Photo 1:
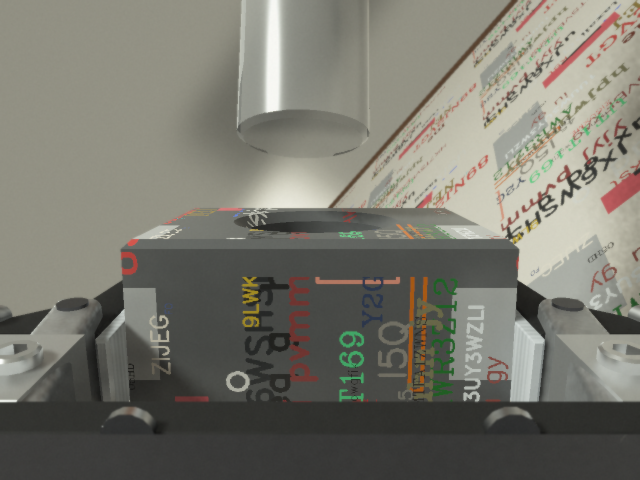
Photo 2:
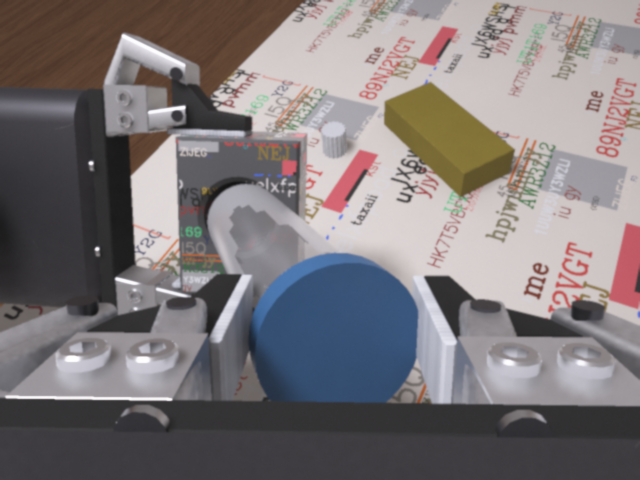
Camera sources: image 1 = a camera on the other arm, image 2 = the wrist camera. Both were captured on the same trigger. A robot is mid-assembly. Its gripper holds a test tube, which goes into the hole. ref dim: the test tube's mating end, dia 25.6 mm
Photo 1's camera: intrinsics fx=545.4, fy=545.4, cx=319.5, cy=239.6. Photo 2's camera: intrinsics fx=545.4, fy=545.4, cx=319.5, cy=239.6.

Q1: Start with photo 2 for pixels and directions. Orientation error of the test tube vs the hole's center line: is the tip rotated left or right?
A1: Left
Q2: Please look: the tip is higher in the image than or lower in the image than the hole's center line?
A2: Higher
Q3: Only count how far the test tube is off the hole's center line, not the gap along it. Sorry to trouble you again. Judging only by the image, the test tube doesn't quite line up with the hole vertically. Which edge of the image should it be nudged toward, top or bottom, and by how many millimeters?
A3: Bottom, 2.3 mm
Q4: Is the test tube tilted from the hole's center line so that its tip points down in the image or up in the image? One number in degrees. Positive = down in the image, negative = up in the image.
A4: -1
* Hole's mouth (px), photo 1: (315,220)
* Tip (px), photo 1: (303,140)
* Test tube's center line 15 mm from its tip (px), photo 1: (304,67)
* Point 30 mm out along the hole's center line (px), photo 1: (315,55)
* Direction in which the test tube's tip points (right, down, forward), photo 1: [-0.01, 0.99, -0.16]
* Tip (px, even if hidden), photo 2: (245,220)
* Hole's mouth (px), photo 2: (238,218)
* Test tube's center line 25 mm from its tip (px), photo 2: (259,239)
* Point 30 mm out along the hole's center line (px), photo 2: (222,237)
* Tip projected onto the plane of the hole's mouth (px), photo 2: (251,212)
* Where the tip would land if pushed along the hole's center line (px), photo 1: (303,217)
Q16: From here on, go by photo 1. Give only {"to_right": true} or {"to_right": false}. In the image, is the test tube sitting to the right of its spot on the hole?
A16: {"to_right": false}
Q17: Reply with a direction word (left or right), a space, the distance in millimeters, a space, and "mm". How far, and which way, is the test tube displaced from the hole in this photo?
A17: left 2.4 mm
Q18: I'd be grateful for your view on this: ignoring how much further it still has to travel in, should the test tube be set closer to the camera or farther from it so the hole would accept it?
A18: closer
